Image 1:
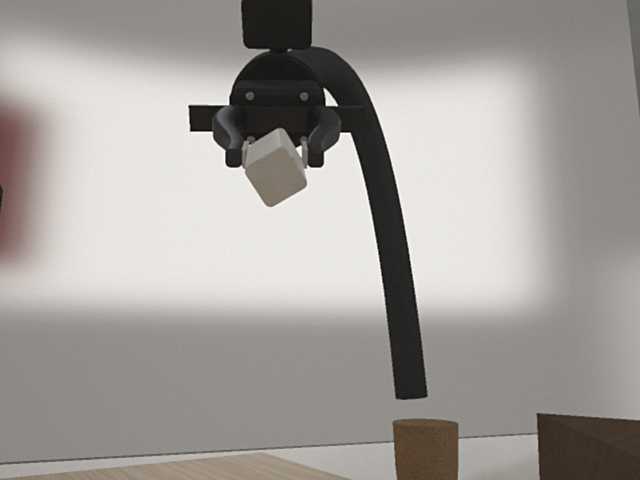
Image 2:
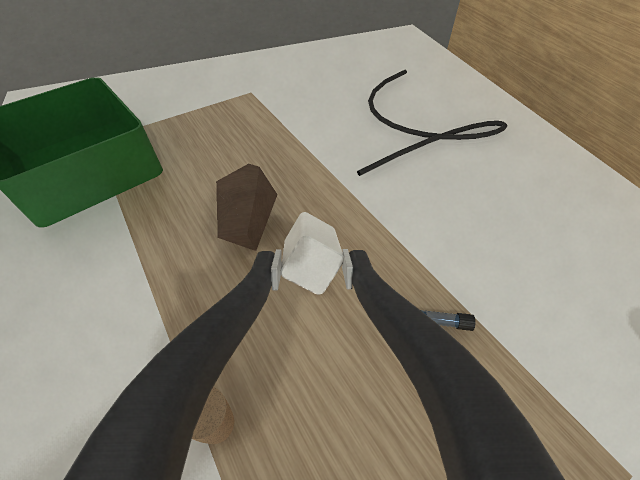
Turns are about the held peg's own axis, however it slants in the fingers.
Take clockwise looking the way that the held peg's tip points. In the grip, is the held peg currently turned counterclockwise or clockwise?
clockwise
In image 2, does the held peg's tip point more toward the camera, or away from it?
away
